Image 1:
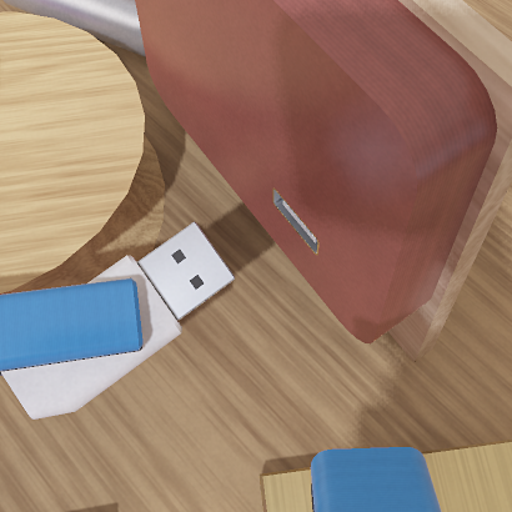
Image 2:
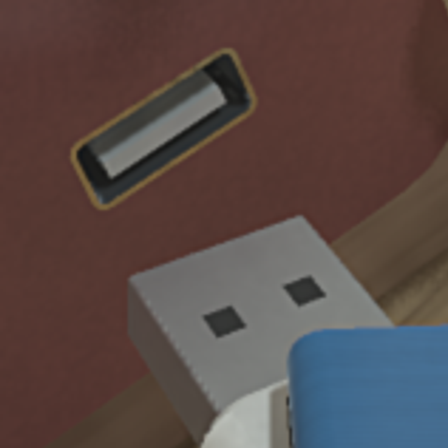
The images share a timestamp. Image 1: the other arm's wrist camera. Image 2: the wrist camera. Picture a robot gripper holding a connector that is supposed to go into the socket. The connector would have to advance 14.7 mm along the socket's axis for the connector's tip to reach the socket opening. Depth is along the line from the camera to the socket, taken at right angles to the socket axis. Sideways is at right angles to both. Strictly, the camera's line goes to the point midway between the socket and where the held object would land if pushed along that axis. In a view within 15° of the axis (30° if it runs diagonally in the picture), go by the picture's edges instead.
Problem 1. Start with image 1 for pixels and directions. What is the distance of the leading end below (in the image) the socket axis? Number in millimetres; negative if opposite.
-3.2
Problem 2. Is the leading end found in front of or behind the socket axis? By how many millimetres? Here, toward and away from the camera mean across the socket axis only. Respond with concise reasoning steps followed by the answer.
Image 1: leading end at (215, 250), socket at (295, 221)
Image 2: leading end at (215, 271), socket at (165, 127)
Let g be the gap along the axis, d the offset away from image 1's camera, and s the offset downward in image 1
s ≈ -3.2 mm
In image 1 it looks 14.4 mm out along the axis: 0.95 g + 0.31 d = 14.4
In image 2 it looks -3.4 mm across the axis (right is positive): -0.59 d + 0.81 s = -3.4
Solving: g = 14.7 mm, d = 1.4 mm
So: behind, 1.4 mm
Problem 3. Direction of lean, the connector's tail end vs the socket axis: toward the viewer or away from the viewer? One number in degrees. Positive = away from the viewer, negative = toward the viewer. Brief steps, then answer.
If it were straight, the connector would be seen about 78° from end-on
It's seen about 86° from end-on
Its tail end leans 86 - 78 = 8° away from the viewer, so its leading end points toward the viewer
So: 8
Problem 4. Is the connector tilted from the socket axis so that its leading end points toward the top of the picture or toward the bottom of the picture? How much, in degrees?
up, 4 degrees
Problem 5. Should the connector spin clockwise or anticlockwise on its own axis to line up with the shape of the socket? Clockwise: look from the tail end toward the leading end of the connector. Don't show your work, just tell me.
anticlockwise
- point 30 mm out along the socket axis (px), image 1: (148, 314)
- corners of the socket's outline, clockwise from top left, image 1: (274, 188), (318, 240), (316, 254), (274, 203)
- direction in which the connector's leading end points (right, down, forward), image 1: [0.80, -0.56, 0.19]
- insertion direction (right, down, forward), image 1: [0.82, -0.48, 0.33]
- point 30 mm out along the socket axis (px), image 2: (396, 393)
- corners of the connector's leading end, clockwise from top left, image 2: (126, 274), (301, 211), (298, 269), (125, 334)
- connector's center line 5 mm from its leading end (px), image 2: (257, 328)
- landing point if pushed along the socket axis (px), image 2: (123, 155)
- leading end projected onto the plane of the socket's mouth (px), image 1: (283, 207)
